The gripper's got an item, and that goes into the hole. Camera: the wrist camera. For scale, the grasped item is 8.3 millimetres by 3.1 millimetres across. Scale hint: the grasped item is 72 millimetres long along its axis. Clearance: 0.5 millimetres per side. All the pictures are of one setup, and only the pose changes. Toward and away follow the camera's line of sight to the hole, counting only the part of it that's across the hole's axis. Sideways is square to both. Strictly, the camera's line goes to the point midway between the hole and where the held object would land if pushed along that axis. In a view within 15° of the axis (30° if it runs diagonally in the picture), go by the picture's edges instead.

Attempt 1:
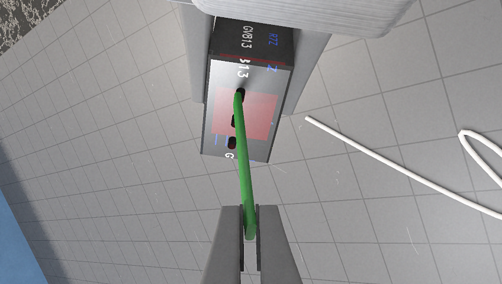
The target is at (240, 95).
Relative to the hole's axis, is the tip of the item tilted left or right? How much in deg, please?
Left, 7 deg

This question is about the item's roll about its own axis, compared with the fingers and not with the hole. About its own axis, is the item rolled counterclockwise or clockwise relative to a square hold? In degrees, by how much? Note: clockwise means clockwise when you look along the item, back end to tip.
Clockwise, 8 deg

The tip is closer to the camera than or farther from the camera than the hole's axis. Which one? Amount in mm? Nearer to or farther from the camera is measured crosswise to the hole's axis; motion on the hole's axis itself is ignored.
Farther, 1.3 mm

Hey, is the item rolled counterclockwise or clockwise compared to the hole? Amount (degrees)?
Counterclockwise, 1 deg

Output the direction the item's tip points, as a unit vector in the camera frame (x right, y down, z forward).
[-0.08, -0.64, 0.77]

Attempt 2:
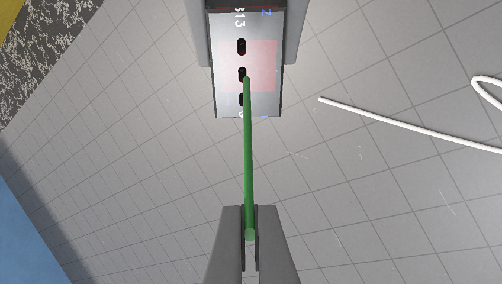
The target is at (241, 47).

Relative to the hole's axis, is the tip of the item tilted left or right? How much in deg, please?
0 deg

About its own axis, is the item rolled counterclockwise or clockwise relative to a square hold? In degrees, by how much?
0 deg

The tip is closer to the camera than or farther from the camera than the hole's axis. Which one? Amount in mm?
Farther, 3.3 mm

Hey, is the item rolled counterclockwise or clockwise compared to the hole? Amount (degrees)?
0 deg

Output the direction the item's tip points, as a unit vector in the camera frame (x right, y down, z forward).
[-0.01, -0.74, 0.67]

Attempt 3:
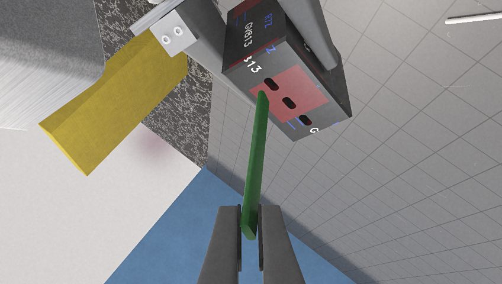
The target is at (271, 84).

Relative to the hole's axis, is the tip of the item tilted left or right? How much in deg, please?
Right, 4 deg

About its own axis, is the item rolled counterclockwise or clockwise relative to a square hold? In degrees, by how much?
Counterclockwise, 23 deg

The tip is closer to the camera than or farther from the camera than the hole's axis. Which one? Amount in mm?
Closer, 5.2 mm

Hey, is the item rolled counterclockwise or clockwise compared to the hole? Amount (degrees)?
Clockwise, 13 deg

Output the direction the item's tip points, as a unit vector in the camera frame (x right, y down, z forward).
[0.10, -0.65, 0.75]

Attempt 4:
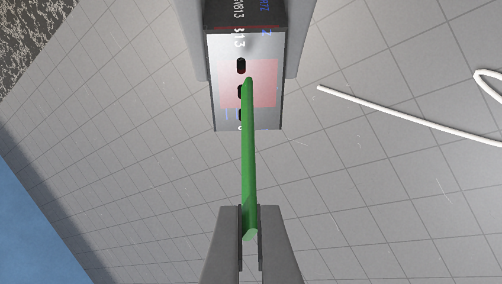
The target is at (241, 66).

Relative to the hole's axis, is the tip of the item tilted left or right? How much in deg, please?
Right, 1 deg

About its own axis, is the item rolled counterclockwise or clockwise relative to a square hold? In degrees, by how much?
Clockwise, 22 deg

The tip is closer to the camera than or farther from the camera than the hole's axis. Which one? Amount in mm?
Closer, 0.7 mm

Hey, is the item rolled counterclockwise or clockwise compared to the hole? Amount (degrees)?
Clockwise, 22 deg

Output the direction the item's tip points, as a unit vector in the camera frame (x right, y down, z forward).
[-0.01, -0.74, 0.67]

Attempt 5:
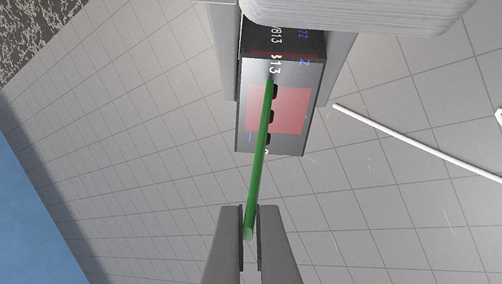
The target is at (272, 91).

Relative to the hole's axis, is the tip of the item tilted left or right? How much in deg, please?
Right, 5 deg

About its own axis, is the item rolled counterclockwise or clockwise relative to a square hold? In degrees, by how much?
0 deg

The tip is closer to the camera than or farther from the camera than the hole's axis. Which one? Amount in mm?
Closer, 4.1 mm

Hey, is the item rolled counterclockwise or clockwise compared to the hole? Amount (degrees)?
Counterclockwise, 4 deg

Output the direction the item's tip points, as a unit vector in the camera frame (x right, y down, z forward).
[0.14, -0.72, 0.68]

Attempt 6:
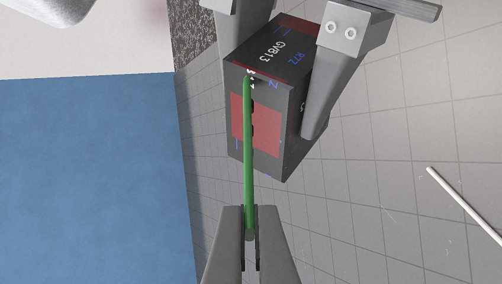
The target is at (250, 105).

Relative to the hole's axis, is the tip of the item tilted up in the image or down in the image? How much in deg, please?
Up, 30 deg

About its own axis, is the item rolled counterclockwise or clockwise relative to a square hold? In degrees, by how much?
Clockwise, 3 deg

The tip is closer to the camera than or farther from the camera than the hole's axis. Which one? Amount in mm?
Closer, 11.0 mm

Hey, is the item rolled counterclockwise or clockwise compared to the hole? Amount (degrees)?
Clockwise, 3 deg

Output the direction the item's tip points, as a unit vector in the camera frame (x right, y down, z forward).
[-0.01, -0.74, 0.67]

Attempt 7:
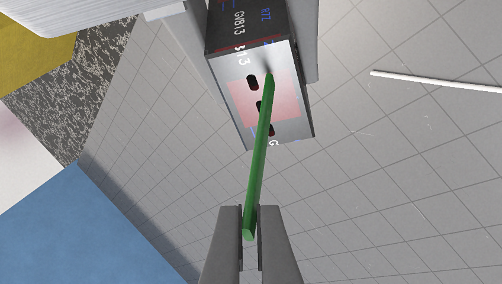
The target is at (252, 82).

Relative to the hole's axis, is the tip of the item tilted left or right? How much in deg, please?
Right, 9 deg

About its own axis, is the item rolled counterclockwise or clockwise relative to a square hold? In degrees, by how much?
Counterclockwise, 13 deg

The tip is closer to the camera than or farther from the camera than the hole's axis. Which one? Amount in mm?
Closer, 1.7 mm

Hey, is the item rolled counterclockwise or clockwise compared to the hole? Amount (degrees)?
Clockwise, 3 deg

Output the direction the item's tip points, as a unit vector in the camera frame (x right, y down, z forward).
[0.14, -0.76, 0.64]

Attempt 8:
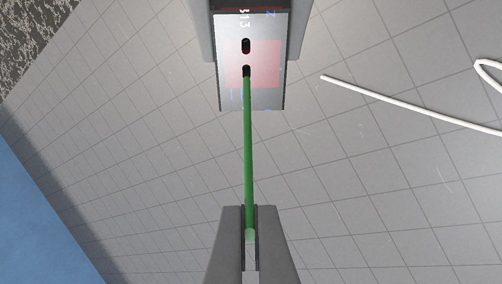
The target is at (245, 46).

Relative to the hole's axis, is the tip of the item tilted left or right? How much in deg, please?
0 deg

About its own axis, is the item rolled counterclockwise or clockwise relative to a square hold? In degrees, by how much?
0 deg

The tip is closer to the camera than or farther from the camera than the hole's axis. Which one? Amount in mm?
0.0 mm

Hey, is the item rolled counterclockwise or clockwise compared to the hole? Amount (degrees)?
0 deg

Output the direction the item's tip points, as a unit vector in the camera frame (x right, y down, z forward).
[-0.01, -0.74, 0.67]
